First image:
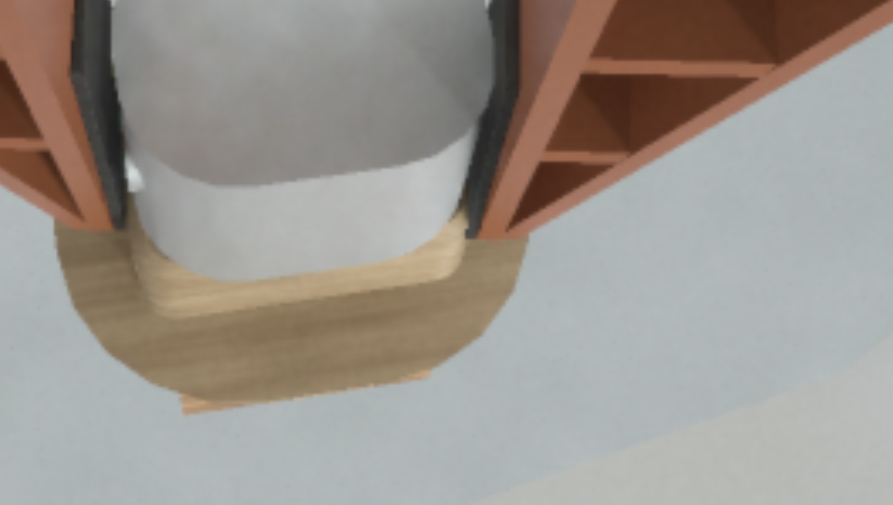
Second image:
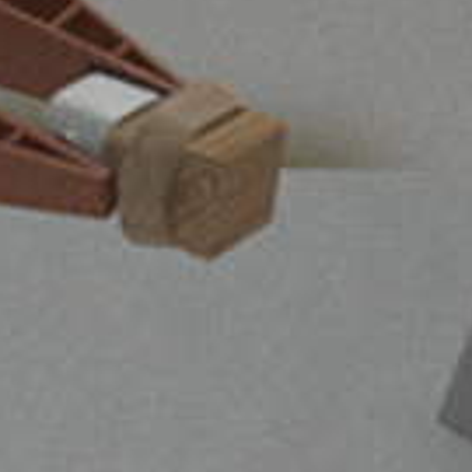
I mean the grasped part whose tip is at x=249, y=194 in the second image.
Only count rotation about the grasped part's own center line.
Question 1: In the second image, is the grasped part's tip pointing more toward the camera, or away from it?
Toward
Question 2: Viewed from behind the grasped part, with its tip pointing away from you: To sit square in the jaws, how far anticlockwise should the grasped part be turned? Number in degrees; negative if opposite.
-11
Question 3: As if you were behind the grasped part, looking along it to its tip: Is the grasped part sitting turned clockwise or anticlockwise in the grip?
Anticlockwise
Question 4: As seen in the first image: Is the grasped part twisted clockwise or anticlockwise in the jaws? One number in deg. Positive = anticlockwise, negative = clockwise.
+11
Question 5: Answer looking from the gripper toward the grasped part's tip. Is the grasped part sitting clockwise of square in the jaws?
No
